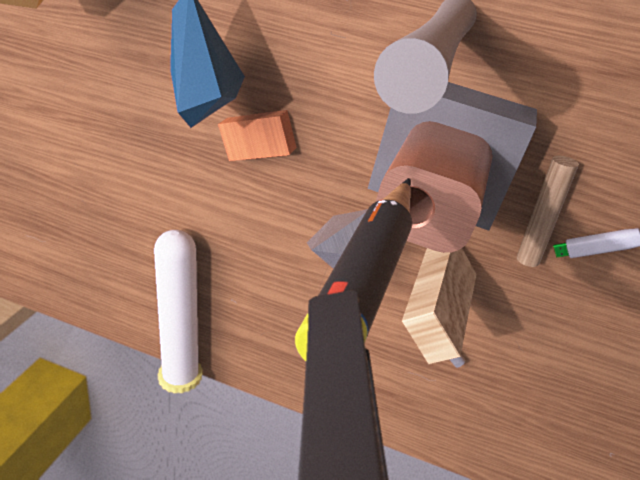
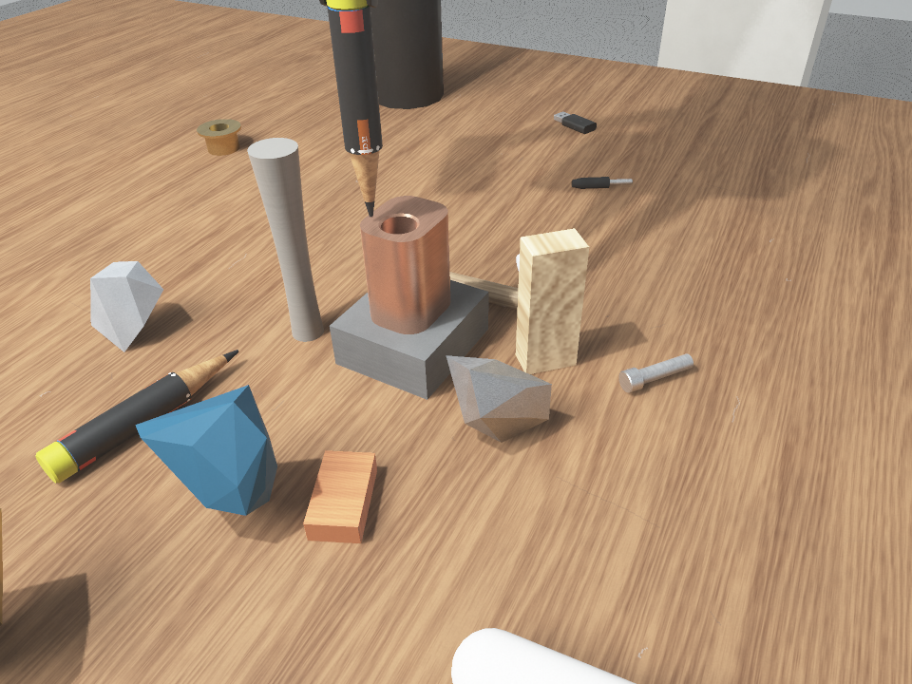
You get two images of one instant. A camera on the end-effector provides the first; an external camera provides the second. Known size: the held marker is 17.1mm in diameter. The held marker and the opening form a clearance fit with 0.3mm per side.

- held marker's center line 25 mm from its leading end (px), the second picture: (366, 168)
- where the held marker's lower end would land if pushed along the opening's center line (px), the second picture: (371, 221)
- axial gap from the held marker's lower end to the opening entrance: 2.7 mm
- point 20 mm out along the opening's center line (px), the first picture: (401, 229)
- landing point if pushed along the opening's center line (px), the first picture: (410, 177)
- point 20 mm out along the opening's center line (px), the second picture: (396, 186)
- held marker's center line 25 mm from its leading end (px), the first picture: (395, 207)
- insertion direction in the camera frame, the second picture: [0.01, 0.78, 0.63]
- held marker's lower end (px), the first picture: (408, 179)
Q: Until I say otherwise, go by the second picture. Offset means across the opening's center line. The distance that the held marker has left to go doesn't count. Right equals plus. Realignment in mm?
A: 13.1 mm
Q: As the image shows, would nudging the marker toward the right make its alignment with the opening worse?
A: No
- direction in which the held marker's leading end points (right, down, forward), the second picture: [0.01, 0.78, 0.63]
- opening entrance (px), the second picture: (399, 223)
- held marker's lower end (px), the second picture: (371, 216)
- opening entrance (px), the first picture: (411, 207)
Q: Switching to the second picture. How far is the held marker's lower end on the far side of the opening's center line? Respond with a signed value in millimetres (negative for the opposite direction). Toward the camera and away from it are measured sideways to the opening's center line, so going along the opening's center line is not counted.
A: 4.2
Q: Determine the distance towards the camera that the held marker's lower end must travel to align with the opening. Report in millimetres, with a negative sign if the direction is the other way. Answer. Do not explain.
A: 4.2
